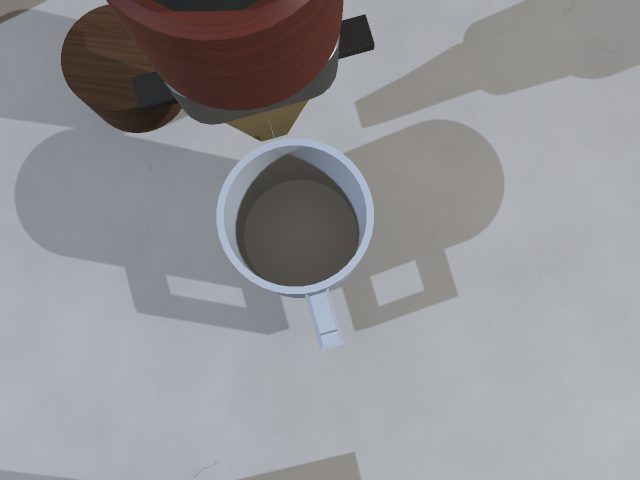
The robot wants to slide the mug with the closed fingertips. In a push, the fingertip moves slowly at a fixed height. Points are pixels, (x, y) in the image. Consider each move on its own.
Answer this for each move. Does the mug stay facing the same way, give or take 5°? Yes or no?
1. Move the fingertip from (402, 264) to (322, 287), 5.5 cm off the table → No
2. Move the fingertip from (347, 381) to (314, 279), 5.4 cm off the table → Yes
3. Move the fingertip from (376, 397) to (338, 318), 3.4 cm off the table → Yes
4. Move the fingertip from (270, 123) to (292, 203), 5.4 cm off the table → Yes
